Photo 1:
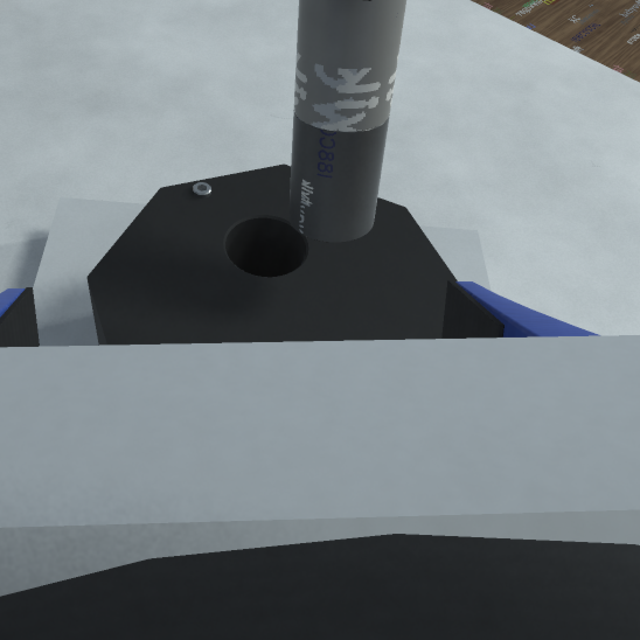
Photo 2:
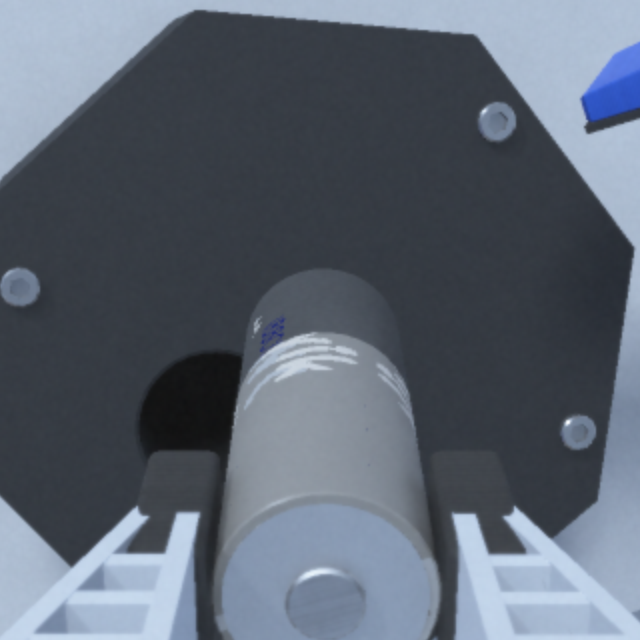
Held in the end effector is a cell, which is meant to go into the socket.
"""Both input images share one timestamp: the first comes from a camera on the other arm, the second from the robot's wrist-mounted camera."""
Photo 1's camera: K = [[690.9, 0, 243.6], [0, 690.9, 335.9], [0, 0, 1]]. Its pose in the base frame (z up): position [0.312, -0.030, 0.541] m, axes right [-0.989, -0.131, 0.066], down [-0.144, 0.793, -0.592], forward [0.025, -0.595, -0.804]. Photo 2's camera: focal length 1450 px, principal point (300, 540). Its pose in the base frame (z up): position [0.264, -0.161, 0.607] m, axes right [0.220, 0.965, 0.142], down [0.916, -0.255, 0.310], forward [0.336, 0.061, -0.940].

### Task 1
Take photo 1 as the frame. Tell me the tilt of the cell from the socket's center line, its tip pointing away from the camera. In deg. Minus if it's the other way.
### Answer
-10

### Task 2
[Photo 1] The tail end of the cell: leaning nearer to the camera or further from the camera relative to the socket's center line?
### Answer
Further

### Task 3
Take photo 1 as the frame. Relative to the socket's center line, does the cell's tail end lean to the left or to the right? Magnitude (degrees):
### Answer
Left, 6°

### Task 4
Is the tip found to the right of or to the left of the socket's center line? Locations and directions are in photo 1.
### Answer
Right

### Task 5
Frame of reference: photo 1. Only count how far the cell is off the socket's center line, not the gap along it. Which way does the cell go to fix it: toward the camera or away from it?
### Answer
Away from the camera, 13.8 mm.

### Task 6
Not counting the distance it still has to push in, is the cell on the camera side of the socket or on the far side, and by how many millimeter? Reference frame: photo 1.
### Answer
On the camera side, 13.8 mm.
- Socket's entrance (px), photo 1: (266, 244)
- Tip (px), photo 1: (331, 219)
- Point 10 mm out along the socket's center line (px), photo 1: (269, 216)
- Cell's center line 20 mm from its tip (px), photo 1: (339, 132)
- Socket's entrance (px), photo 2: (215, 428)
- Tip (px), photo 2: (322, 343)
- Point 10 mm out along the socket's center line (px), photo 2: (221, 446)
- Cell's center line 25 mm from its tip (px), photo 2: (323, 418)
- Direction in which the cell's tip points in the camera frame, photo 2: [0.01, -0.43, 0.90]
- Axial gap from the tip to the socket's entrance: 25.3 mm
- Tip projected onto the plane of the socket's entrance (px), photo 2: (293, 309)
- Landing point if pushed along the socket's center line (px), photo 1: (313, 294)
